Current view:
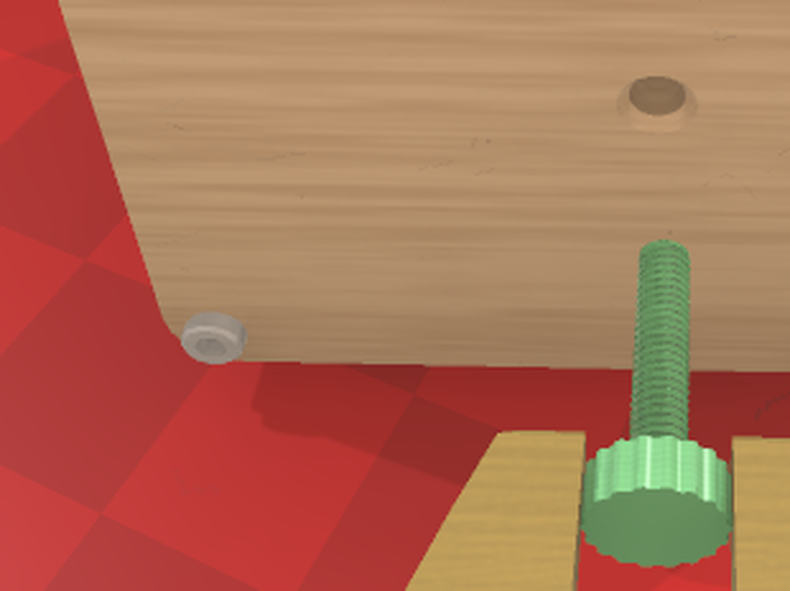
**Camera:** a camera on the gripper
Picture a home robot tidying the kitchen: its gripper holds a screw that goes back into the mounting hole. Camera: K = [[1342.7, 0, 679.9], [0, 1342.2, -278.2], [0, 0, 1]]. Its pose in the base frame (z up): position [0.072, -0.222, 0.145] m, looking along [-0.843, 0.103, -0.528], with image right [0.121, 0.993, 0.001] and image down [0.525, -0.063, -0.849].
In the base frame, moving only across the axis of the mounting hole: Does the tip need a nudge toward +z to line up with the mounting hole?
Yes
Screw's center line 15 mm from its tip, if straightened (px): (658, 407)

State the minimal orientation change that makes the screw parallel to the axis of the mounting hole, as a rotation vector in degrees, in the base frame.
[0, 0, 0]
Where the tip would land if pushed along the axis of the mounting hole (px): (666, 190)

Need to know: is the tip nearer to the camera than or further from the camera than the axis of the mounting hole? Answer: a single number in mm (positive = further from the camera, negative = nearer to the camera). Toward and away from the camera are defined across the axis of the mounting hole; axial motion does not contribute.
12.0

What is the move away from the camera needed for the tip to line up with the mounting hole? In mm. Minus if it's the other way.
-12.0
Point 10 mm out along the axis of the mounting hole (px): (652, 192)

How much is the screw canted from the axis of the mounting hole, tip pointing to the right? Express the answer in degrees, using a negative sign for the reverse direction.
-0.3
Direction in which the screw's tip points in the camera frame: [0.02, -0.53, 0.85]

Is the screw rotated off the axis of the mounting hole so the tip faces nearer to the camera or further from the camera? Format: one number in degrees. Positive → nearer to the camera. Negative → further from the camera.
0.0
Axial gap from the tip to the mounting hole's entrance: 7.4 mm

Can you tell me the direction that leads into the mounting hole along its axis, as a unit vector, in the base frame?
[-0.99, 0.14, 0.00]

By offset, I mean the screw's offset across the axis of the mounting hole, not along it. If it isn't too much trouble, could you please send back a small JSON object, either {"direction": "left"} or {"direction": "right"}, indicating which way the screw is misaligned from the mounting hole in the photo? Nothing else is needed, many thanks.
{"direction": "right"}
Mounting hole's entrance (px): (657, 105)
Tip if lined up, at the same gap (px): (654, 169)
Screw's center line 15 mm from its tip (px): (659, 407)
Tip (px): (664, 255)
